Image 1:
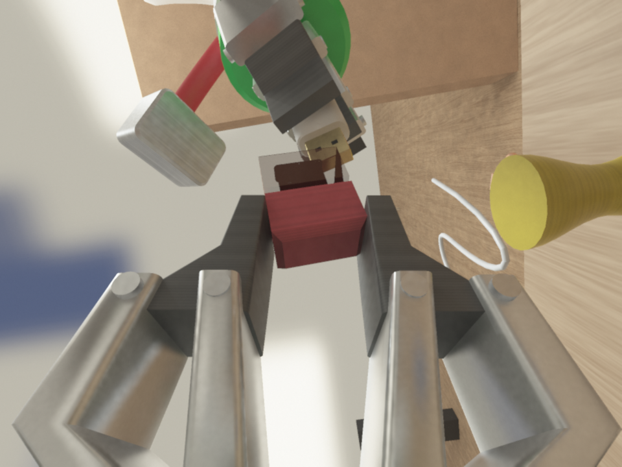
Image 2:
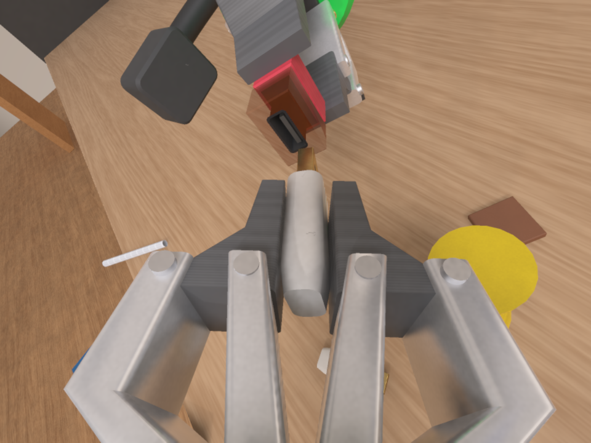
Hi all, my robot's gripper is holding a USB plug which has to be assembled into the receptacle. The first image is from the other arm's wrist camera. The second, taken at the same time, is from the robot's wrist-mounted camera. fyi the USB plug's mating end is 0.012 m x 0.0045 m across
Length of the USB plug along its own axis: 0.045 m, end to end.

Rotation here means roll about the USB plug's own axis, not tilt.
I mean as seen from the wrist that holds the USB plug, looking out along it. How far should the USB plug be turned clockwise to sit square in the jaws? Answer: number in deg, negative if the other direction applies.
+11

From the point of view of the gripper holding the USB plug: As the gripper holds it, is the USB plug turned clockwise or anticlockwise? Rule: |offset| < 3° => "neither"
Anticlockwise

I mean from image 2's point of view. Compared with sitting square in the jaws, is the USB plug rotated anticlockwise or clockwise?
Anticlockwise

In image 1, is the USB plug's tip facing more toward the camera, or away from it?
Toward

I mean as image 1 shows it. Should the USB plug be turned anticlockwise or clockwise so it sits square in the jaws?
Anticlockwise
